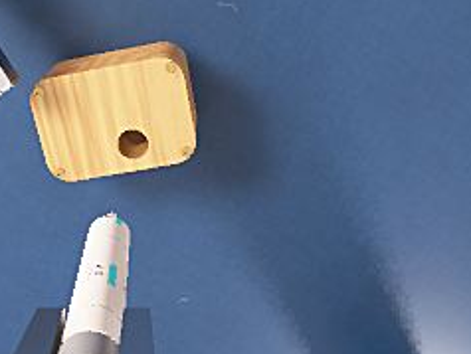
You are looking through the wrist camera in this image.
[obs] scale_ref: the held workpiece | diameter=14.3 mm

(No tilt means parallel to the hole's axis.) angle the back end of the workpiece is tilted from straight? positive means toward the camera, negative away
+8.4°
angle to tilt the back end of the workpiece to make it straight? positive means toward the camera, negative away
-8.4°
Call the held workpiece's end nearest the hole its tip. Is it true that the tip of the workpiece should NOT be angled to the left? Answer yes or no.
yes
